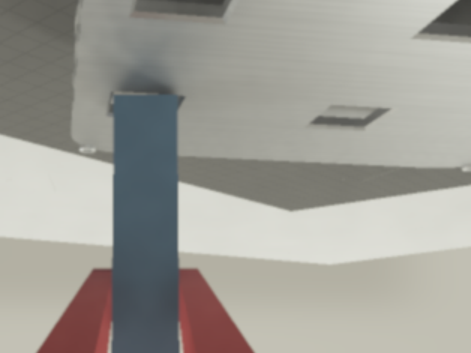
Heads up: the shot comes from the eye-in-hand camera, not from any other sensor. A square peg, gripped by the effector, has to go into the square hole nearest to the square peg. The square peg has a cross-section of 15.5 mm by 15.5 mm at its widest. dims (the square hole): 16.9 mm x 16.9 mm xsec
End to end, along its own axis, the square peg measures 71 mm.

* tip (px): [145, 104]
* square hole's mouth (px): [143, 106]
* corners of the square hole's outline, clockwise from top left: [114, 92], [182, 96], [170, 119], [108, 115]
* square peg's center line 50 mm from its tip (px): [145, 304]
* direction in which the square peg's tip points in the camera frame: [0.00, -0.98, 0.18]
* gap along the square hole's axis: 0.5 mm
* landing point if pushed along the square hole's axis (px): [145, 102]
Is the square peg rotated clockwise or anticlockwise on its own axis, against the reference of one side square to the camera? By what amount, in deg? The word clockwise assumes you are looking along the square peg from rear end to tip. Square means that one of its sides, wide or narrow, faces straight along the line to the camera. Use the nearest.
0°
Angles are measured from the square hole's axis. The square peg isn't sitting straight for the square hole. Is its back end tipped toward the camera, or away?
Away
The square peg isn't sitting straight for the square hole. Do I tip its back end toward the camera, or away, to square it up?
Toward
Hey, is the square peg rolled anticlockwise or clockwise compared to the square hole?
anticlockwise
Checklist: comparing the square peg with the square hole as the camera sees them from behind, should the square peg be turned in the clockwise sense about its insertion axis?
Yes
